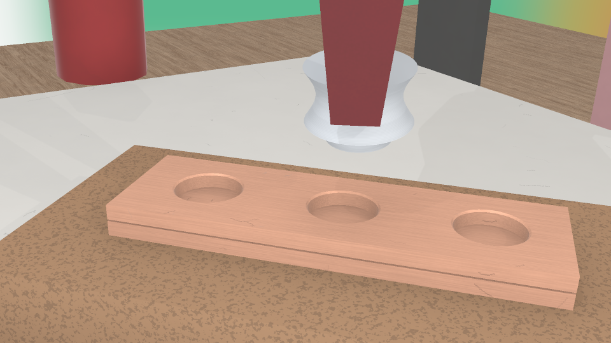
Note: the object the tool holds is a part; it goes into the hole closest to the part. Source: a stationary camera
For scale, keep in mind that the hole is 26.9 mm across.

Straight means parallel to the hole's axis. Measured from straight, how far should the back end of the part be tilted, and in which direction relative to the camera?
7°, away from the camera
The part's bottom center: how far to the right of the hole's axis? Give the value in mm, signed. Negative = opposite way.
4
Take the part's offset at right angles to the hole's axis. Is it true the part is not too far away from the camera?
Yes
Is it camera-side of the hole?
Yes.
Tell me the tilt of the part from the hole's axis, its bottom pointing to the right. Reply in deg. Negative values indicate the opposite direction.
2
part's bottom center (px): [358, 136]
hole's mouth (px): [343, 206]
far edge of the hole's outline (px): [344, 191]
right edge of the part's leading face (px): [392, 137]
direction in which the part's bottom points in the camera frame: [0.02, 0.86, 0.51]
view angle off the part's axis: 62°
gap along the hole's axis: 30 mm
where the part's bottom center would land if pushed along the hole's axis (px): [354, 213]
